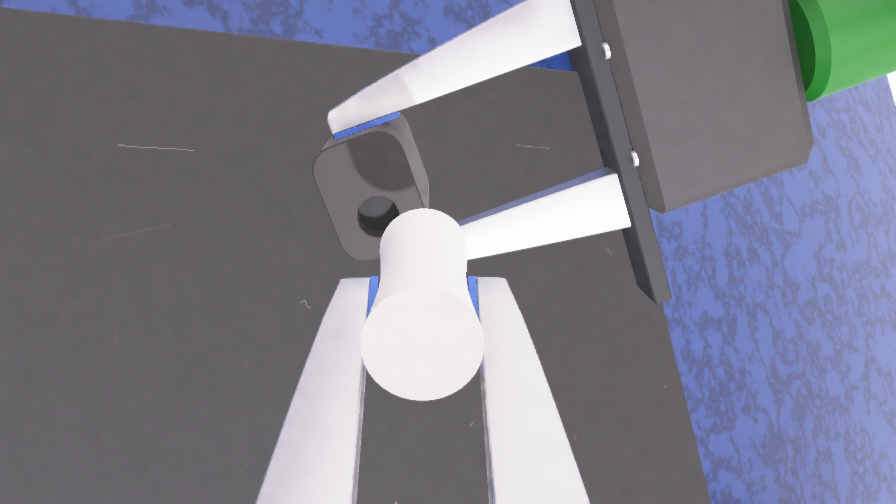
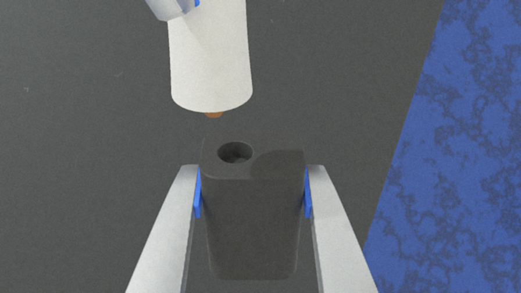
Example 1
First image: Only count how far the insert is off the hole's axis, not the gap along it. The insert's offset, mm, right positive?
13.8 mm
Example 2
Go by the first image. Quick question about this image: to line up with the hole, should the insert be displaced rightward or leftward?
It should be displaced leftward.
